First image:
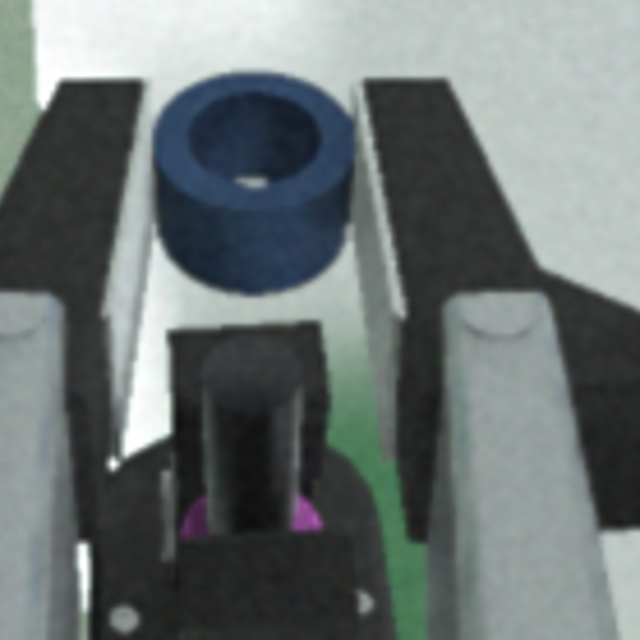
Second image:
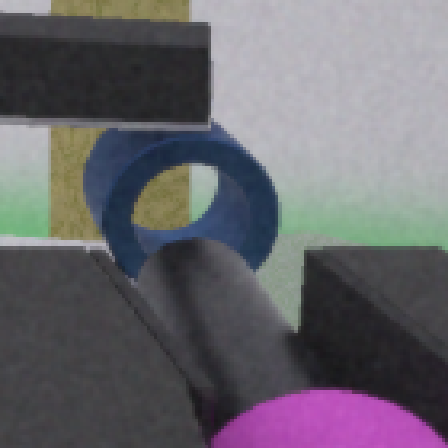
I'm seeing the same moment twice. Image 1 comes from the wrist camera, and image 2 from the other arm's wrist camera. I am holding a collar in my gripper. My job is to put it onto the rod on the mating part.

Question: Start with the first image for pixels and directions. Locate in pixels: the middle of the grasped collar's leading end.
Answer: (252, 225)

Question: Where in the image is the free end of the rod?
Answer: (251, 373)

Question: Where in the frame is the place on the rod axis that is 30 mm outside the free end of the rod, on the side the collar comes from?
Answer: (251, 163)

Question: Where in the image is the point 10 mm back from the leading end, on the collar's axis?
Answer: (254, 150)

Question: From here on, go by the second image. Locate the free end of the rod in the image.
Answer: (194, 292)

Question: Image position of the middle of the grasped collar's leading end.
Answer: (191, 219)

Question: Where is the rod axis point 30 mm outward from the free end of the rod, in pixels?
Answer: (132, 184)

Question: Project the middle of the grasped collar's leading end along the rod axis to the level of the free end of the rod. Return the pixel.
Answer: (240, 291)

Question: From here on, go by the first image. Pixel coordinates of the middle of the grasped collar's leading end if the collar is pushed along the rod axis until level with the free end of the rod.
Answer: (252, 344)

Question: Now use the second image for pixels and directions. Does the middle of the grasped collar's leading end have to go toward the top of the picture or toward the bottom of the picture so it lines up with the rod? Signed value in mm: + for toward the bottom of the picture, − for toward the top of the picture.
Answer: 0.3

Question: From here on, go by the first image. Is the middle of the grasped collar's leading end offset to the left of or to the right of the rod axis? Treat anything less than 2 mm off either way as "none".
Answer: none
